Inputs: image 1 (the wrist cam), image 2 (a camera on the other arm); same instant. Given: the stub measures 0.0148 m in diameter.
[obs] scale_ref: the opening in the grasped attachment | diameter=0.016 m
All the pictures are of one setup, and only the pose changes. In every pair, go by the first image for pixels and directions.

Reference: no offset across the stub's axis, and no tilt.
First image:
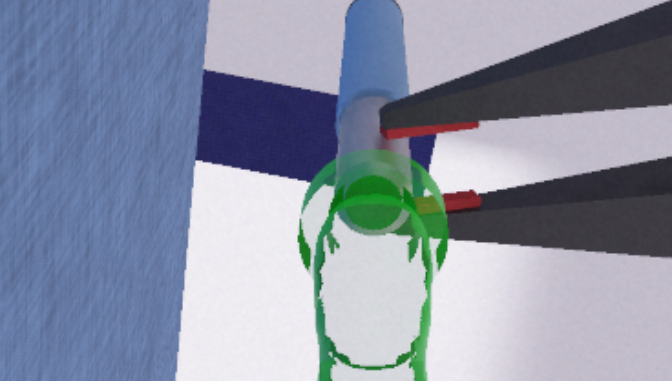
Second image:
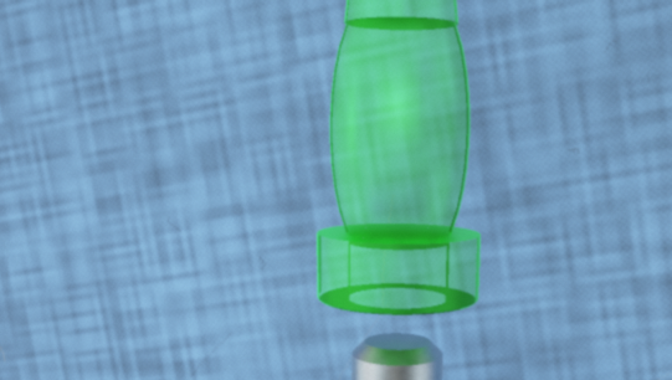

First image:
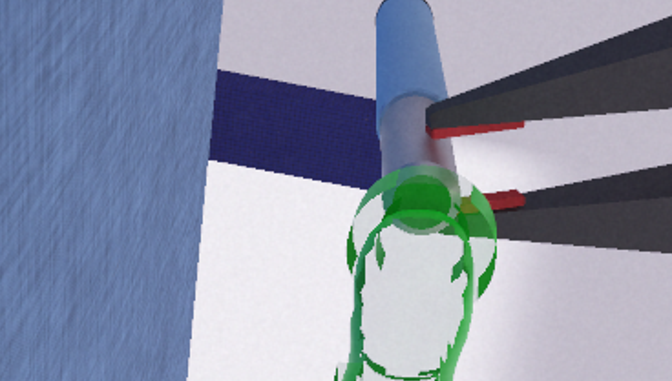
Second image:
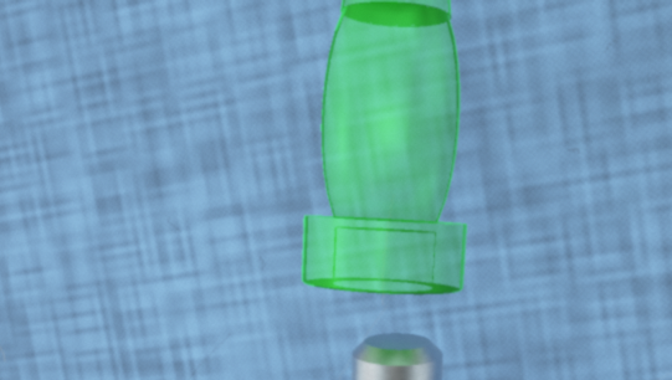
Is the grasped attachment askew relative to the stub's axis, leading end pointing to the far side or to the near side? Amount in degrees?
Far side, 3°

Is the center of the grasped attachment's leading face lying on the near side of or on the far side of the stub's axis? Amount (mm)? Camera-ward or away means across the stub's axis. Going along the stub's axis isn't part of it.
Far side, 2.5 mm

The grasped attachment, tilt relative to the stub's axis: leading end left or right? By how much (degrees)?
Right, 5°
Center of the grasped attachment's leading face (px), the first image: (424, 233)
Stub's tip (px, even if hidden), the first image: (421, 202)
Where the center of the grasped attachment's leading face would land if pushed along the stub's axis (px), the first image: (422, 215)

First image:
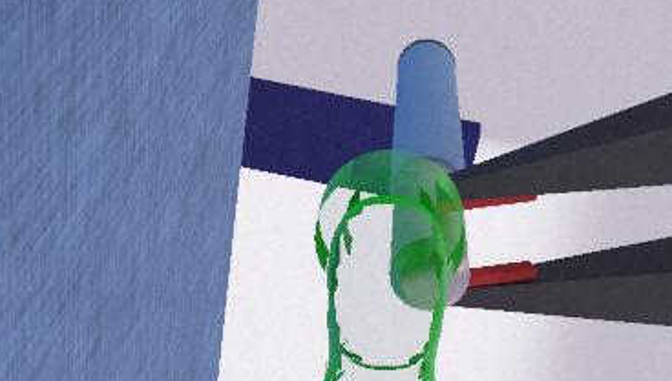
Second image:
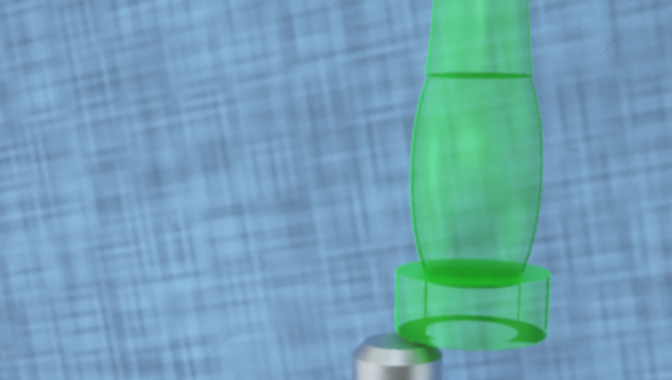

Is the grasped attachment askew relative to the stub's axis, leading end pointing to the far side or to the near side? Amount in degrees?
0°

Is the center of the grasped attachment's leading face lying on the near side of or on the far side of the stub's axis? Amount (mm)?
Near side, 12.0 mm

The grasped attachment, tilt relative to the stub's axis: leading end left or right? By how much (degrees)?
0°
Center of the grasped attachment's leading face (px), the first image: (390, 217)
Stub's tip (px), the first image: (429, 279)
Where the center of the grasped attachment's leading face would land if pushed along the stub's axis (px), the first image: (390, 217)
